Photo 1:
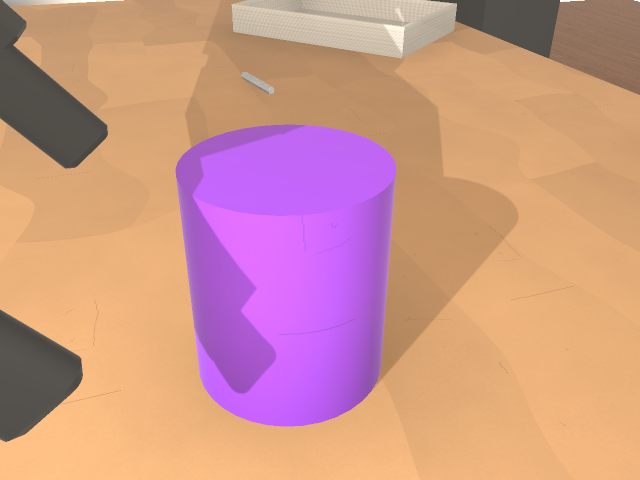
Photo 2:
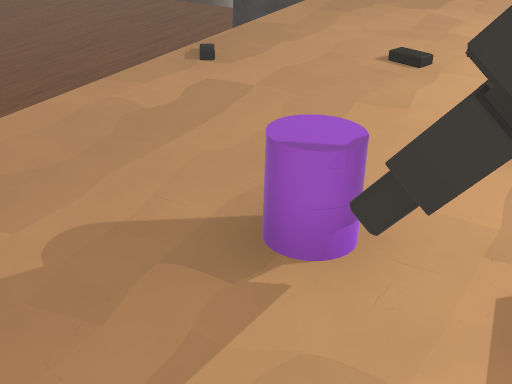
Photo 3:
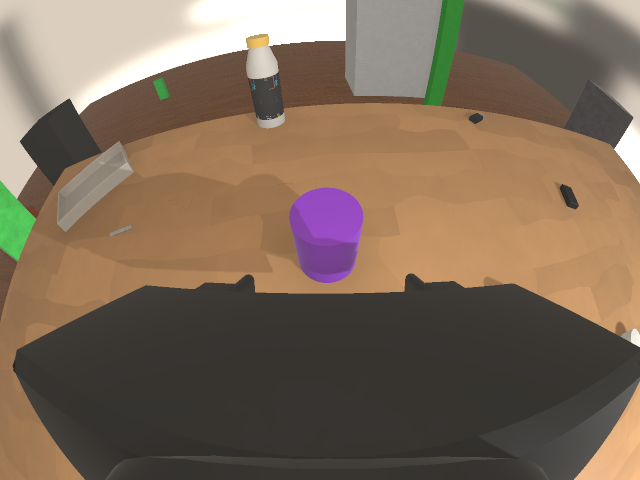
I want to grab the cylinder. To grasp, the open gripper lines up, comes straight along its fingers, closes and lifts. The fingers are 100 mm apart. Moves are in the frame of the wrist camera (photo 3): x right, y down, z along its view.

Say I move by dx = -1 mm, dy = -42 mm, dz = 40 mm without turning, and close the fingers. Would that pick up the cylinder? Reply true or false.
true
